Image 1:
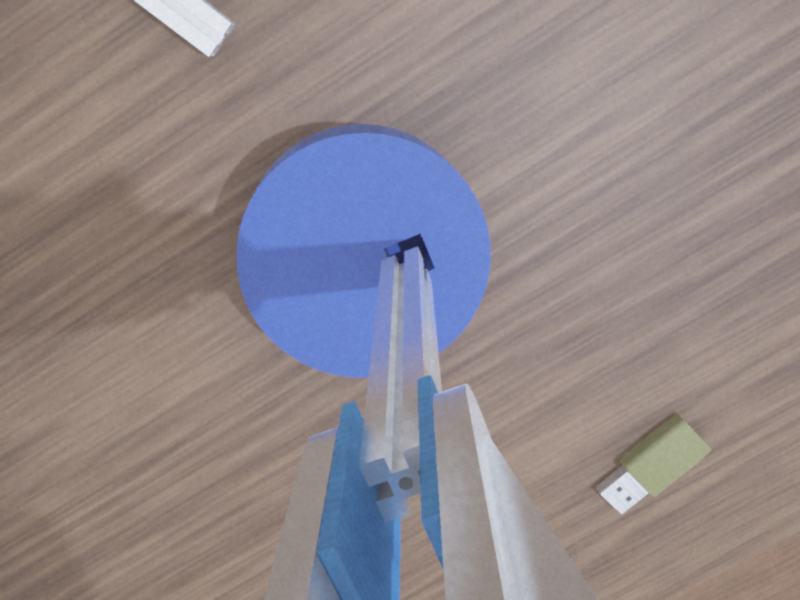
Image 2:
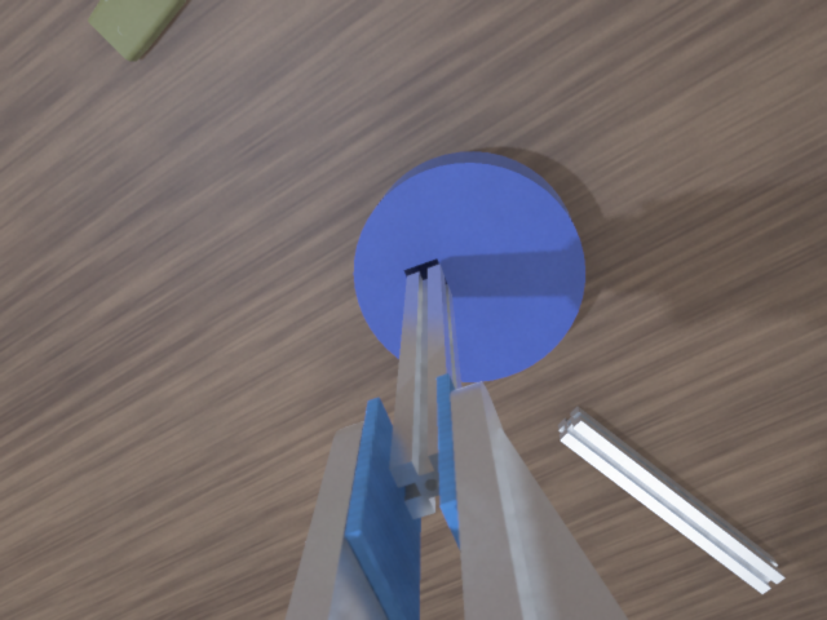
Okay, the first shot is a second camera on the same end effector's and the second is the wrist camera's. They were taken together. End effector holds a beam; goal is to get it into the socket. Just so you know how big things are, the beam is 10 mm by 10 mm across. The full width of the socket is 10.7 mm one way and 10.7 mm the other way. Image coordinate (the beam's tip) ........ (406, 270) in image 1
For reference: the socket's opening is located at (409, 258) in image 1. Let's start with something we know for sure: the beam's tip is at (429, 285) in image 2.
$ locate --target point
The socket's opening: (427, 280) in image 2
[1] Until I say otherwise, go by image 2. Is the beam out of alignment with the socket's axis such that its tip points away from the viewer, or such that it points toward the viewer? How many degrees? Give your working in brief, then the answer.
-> If it were straight, the beam would be seen about 20° from end-on
It's seen about 19° from end-on
Its rear end leans 20 - 19 = 1° toward the viewer, so its tip points away from the viewer
Final answer: Away, 1°
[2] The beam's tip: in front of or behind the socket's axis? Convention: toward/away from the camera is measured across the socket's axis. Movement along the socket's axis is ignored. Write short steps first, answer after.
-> Image 2: tip at (429, 285), socket at (427, 280)
Image 1: tip at (406, 270), socket at (409, 258)
Let g be the gap along the axis, d the offset away from image 2's camera, and s the offset to the right in image 2
s ≈ 1.2 mm
In image 2 it looks 1.3 mm out along the axis: 0.34 g + 0.94 d - 0.01 s = 1.3
In image 1 it looks 2.7 mm out along the axis: 0.29 g - 0.81 d - 0.51 s = 2.7
Solving: g = 7.6 mm, d = -1.4 mm
Final answer: In front
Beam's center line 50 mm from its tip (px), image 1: (406, 349)
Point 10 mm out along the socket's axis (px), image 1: (413, 269)
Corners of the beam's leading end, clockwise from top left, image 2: (406, 276), (439, 264), (452, 295), (419, 307)
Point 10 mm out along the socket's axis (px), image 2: (423, 292)
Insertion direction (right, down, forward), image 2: [0.11, -0.36, 0.92]
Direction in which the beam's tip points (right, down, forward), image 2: [0.02, -0.35, 0.94]
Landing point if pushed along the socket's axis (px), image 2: (431, 277)
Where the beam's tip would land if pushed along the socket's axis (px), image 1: (404, 262)
